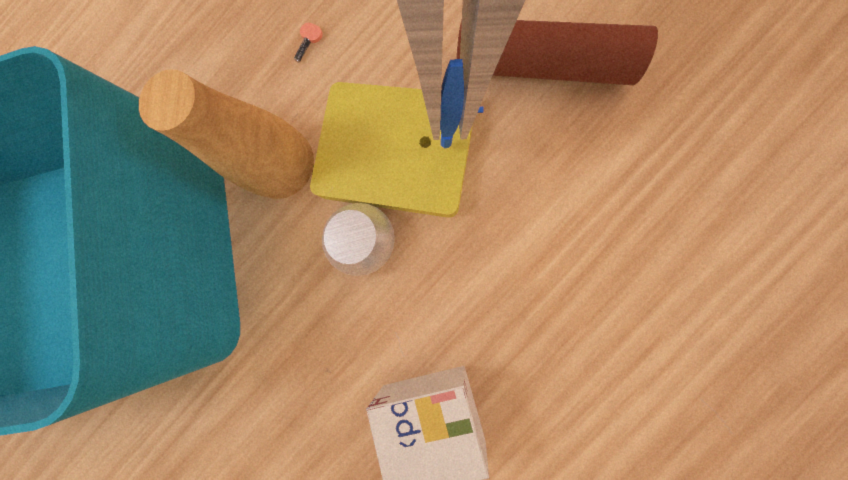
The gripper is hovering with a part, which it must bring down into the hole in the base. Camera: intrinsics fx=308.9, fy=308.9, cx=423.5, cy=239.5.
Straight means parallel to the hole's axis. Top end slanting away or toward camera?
toward
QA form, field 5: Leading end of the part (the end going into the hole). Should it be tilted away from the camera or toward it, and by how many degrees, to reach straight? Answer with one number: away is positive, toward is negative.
-4.2°
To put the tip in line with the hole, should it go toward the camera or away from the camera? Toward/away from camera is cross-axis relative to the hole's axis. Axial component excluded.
Away
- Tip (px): (446, 143)
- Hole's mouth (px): (425, 142)
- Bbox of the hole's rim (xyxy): [419, 136, 431, 147]
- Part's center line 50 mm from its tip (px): (453, 85)
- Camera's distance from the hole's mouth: 16.1 cm
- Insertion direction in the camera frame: [0.14, 0.09, 0.99]
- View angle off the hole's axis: 24.3 degrees
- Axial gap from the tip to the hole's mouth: 4.8 mm
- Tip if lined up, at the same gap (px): (423, 137)
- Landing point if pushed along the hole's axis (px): (446, 147)
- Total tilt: 7.2 degrees
